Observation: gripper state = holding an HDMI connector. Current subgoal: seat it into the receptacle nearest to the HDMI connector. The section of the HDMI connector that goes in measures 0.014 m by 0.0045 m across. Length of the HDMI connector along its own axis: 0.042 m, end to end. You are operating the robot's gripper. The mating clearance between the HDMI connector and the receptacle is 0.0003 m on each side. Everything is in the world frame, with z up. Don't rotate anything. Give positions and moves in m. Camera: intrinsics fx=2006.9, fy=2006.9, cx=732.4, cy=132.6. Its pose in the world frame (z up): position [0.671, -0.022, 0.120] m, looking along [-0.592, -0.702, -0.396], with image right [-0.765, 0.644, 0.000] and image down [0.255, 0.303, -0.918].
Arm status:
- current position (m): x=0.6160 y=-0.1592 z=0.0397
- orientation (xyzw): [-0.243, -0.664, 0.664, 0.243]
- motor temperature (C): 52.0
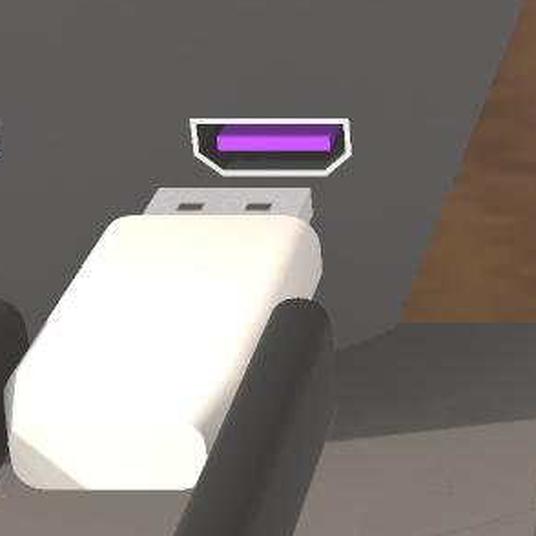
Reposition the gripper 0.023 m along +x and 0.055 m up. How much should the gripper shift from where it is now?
x=0.0230 y=0.0000 z=0.0550
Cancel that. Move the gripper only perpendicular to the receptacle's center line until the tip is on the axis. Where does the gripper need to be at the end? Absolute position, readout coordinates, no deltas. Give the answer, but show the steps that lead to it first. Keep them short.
Now at x=0.6160 y=-0.1592 z=0.0397
Move by x=-0.0001 y=0.0001 z=0.0000
x: 0.6160 - 0.0001 = 0.6159
y: -0.1592 + 0.0001 = -0.1591
z: 0.0397 + 0.0000 = 0.0397
Answer: x=0.6159 y=-0.1591 z=0.0397
